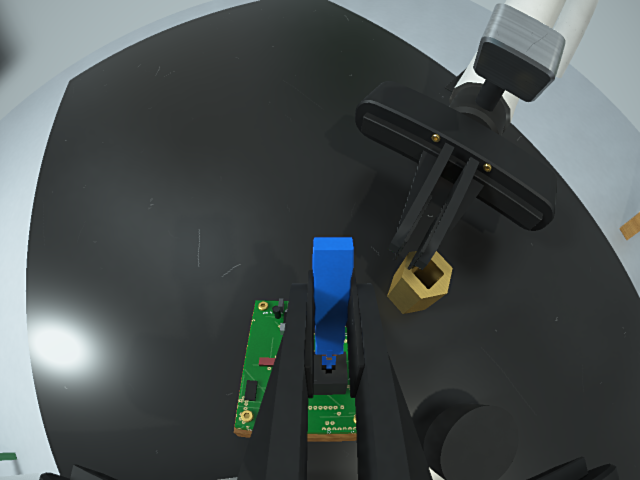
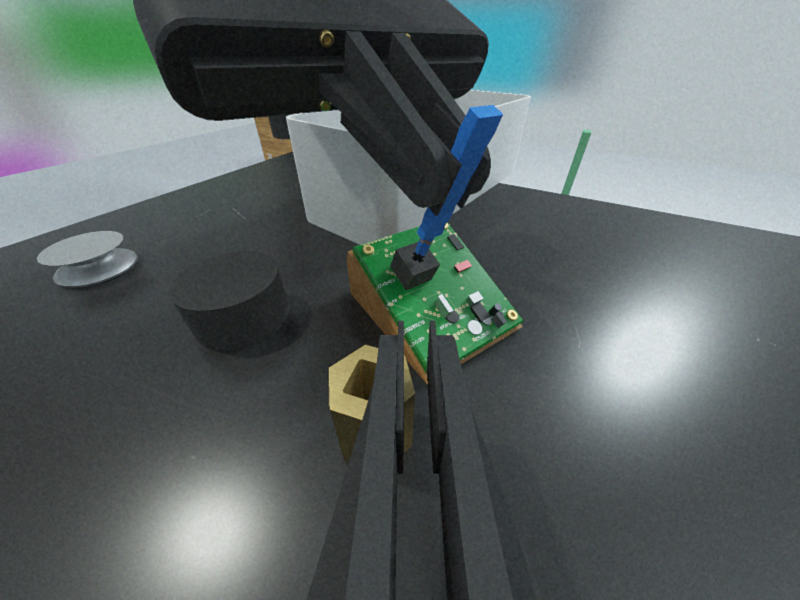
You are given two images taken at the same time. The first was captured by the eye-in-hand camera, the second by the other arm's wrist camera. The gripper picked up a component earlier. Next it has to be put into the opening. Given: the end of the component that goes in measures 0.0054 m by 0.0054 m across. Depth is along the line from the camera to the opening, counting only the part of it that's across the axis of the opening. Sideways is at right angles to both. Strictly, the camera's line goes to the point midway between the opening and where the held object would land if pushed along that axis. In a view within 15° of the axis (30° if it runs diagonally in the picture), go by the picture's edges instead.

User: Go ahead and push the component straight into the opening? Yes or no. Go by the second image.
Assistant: Yes. It's lined up and straight, so slide it straight in.
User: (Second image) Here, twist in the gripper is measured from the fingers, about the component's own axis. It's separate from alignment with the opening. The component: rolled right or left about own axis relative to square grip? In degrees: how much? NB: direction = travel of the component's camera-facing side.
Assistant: 0°
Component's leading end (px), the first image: (328, 363)
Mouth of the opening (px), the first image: (328, 367)
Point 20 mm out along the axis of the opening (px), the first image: (329, 344)
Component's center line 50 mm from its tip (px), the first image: (331, 283)
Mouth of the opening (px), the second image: (418, 257)
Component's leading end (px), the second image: (420, 251)
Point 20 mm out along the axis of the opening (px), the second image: (431, 228)
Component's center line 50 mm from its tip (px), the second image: (465, 156)
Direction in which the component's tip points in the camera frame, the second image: [-0.24, 0.50, 0.83]
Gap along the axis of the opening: 4.2 mm
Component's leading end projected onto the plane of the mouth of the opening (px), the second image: (418, 257)
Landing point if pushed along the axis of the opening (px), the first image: (328, 367)
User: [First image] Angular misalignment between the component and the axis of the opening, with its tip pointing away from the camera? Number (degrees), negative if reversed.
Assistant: 0
